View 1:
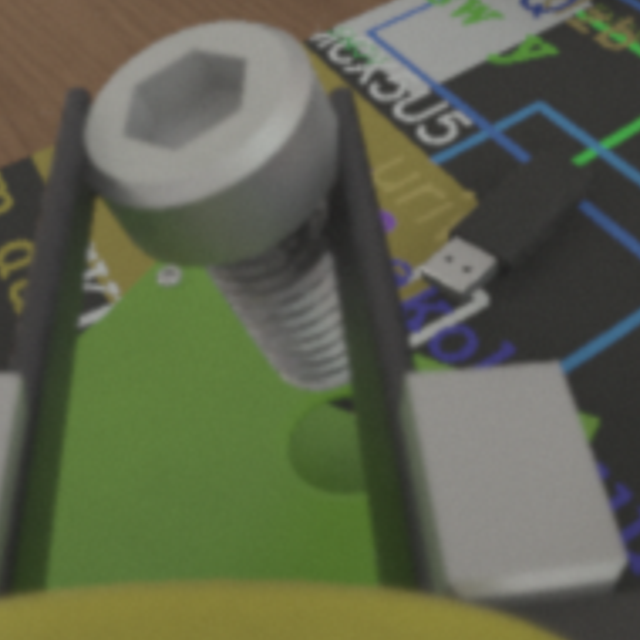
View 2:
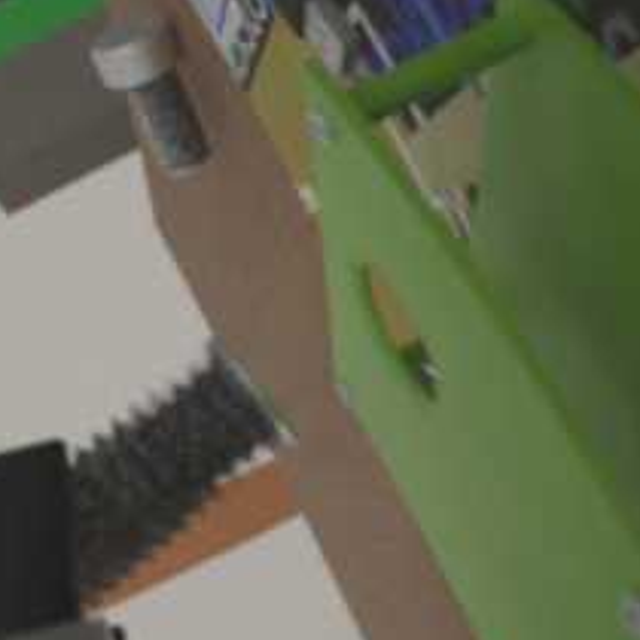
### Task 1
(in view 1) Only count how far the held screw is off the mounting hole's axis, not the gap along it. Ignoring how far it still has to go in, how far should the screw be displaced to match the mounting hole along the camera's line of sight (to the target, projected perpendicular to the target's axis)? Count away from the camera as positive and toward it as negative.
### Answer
-6 mm
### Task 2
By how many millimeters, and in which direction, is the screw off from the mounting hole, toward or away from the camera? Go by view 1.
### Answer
6 mm away from the camera
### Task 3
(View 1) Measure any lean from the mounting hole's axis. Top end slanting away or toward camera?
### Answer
toward
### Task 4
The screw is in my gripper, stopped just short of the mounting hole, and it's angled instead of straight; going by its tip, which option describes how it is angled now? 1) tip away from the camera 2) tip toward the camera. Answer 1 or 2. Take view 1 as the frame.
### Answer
1
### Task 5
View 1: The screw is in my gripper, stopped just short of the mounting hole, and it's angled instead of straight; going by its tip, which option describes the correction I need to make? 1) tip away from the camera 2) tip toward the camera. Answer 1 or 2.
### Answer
2
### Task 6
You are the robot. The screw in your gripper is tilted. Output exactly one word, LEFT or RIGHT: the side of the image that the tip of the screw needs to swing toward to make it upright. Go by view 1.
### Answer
LEFT
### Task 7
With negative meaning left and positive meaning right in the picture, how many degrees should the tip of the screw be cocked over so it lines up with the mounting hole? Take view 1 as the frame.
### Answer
-12°
